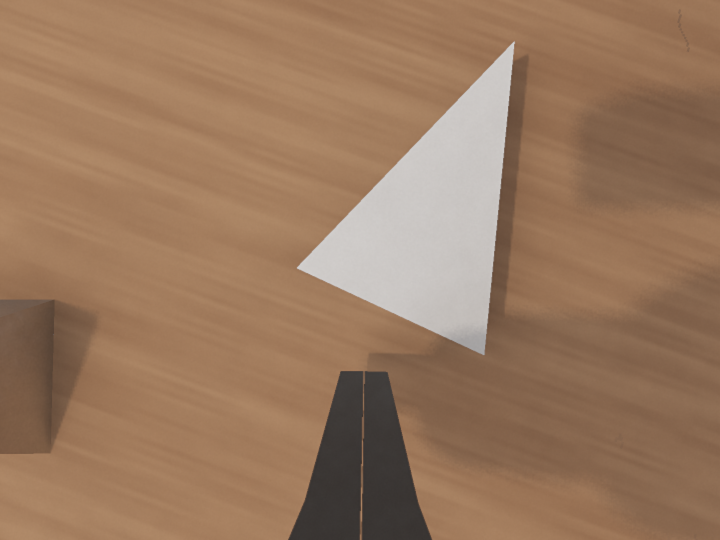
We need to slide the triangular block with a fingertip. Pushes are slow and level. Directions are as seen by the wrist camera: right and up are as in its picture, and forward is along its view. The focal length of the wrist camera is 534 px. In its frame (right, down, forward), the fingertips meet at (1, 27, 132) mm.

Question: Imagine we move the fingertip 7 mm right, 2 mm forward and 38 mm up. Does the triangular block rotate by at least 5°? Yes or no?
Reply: Yes
